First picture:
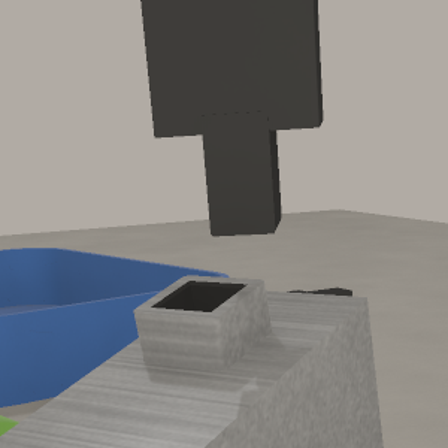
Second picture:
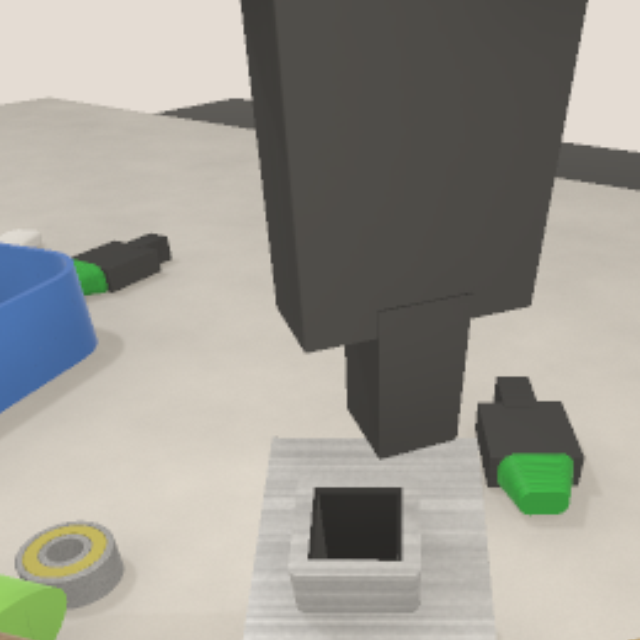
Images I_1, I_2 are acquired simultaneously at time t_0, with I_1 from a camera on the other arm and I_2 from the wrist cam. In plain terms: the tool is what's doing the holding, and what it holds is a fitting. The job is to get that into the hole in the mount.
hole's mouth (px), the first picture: [199, 295]
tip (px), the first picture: [247, 228]
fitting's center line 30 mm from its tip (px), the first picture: [233, 37]
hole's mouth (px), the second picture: [356, 522]
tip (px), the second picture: [400, 426]
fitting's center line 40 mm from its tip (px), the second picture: [415, 28]
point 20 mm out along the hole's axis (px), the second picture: [348, 406]
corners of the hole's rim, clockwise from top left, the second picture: [317, 490], [398, 491], [398, 557], [312, 556]
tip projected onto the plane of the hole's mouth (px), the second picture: [400, 472]
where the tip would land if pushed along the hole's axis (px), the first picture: [254, 278]
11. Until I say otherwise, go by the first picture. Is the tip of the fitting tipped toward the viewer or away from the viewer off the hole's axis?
toward
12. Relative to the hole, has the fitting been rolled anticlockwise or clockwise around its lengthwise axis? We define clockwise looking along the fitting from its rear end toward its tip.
anticlockwise
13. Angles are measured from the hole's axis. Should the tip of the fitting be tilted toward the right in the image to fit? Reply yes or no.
yes
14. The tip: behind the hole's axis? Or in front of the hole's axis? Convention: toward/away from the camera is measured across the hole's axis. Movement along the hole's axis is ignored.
behind
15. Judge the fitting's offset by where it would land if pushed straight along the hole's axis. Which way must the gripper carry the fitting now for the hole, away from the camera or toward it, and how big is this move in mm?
Toward the camera, 3.9 mm.
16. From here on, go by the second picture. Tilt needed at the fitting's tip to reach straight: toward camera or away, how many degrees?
Away, 7°
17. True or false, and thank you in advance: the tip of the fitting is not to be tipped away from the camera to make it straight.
False
